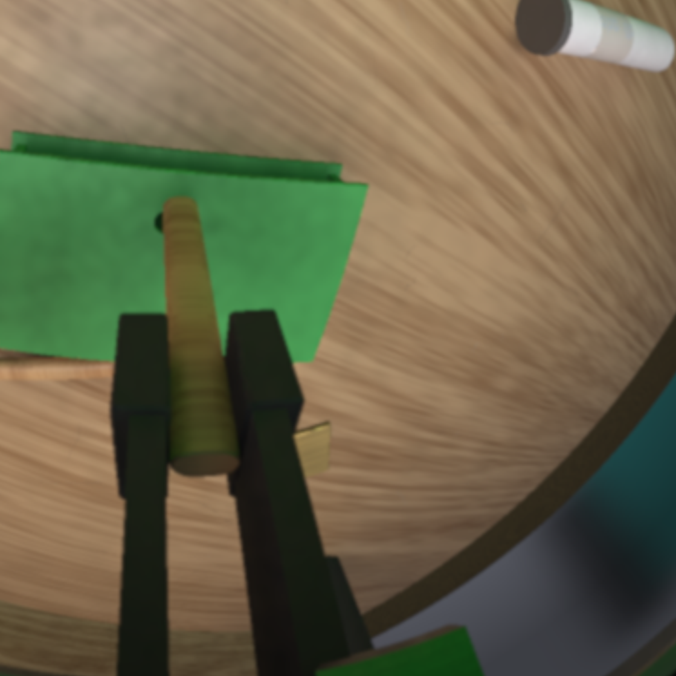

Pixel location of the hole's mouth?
x=170, y=223
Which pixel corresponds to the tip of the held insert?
x=180, y=207
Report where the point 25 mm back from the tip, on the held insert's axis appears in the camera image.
x=185, y=258
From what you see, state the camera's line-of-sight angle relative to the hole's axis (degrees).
27
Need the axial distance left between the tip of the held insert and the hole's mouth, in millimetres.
4
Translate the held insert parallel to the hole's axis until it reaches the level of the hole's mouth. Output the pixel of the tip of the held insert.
x=178, y=202
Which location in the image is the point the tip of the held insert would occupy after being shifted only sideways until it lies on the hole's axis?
x=172, y=228
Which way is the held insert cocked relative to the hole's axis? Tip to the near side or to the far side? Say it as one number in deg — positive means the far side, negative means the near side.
-2
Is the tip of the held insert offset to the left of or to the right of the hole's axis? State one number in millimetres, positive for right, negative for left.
4
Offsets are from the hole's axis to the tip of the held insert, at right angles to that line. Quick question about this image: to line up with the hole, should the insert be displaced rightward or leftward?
It should be displaced leftward.
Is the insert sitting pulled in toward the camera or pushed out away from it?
Pulled in toward the camera, 5 mm.
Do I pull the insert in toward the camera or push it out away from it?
Push it out away from the camera, 5 mm.
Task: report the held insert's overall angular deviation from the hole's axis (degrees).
5
